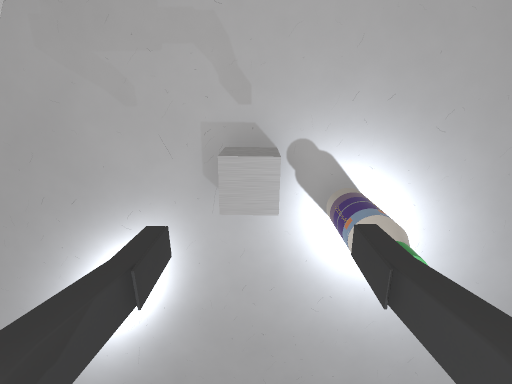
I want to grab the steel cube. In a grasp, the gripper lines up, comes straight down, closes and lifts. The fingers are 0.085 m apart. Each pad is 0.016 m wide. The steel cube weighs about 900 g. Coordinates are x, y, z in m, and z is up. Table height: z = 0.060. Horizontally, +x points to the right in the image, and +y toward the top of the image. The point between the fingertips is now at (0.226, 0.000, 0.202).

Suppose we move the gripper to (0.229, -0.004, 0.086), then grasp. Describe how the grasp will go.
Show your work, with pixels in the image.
Open fingertips: (215, 182) and (312, 181)
Their height above the table: 0.026 m
Way in: clear.
The fingers overlap it by 0.023 m from their tips.
Width at the pads: 0.048 m
Once gripped, the pads press on it head-on.
Weight: about 900 g
Center of mass: (250, 178), 0.002 m horizontally from the middle of where it's gripped
The pads can hold that.
Answer: It's held firmly, and lifts cleanly.

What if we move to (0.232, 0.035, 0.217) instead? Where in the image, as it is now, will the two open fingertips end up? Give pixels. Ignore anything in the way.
(165, 175) and (392, 172)

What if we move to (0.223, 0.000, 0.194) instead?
(168, 233) and (340, 232)
